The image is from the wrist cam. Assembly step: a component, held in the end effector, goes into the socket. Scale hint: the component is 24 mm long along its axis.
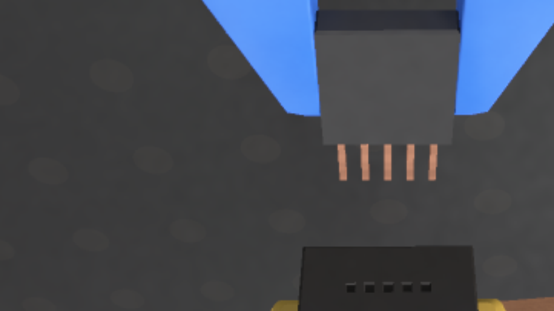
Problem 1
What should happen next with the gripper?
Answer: It's lined up and straight, so push it straight in.
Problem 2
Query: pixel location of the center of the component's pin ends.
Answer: (387,177)
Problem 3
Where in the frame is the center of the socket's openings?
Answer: (388,287)
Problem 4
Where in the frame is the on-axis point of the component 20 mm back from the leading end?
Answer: (387,47)
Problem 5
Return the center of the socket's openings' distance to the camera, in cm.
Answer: 11.5 cm
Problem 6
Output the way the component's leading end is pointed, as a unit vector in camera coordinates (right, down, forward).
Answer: [-0.01, 0.69, 0.72]
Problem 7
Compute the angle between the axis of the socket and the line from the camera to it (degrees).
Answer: 32 deg
